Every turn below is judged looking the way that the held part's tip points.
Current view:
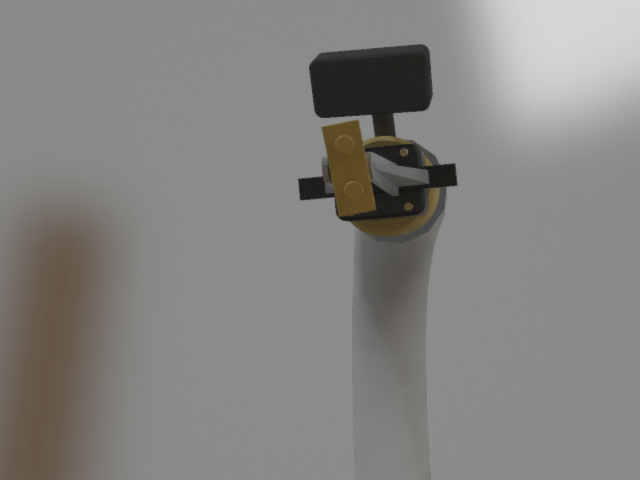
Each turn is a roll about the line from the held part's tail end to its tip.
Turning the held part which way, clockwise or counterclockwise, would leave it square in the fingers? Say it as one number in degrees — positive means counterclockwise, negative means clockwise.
5.7
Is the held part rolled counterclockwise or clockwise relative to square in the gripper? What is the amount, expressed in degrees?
Clockwise, 5.7°
